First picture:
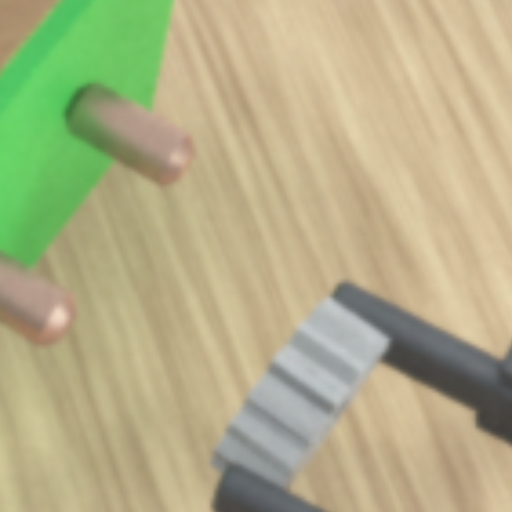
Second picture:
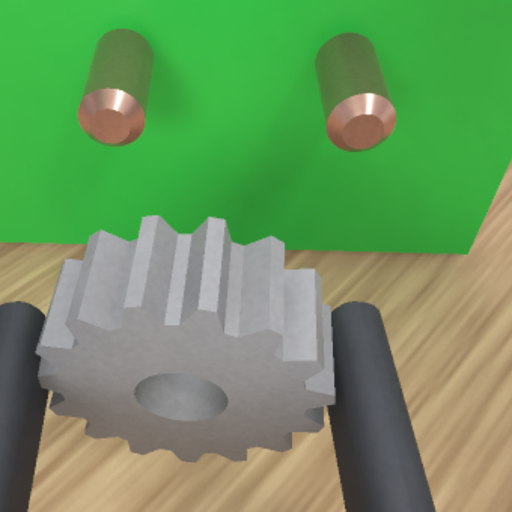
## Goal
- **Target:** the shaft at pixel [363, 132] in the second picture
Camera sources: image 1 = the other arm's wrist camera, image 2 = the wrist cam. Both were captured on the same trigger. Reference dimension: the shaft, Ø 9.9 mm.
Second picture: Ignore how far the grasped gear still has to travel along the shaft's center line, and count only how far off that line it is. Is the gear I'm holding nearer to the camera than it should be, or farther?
It's farther than it should be.

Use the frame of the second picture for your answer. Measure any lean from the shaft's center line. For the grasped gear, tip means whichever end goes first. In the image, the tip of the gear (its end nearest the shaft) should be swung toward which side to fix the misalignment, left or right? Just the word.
left

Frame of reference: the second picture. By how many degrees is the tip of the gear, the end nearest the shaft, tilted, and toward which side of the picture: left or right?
4.2° to the right

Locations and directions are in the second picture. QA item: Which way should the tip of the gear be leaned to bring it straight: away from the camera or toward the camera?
The tip should be leaned 2.1° away from the camera.

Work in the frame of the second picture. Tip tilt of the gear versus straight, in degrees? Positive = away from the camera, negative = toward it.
-2.1°

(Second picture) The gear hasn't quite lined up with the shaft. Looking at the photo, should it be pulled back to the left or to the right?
It should be pulled back to the right.
